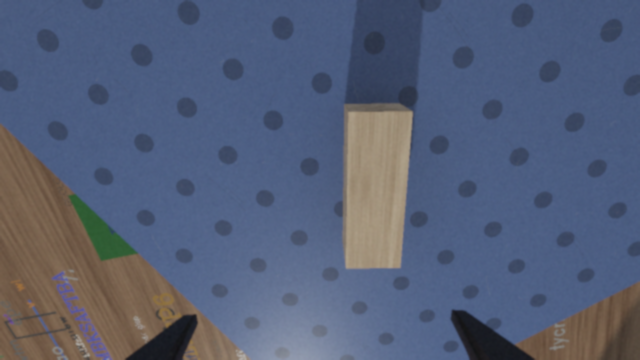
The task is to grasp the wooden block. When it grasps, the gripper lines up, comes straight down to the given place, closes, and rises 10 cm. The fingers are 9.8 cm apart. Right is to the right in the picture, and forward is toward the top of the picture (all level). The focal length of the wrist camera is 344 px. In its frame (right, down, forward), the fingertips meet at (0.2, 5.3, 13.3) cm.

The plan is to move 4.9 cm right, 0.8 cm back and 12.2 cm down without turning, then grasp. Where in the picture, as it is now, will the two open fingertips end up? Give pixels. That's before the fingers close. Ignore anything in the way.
(322, 207) and (456, 204)

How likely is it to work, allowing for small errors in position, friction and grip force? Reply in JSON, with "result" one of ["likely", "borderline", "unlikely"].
{"result": "likely"}
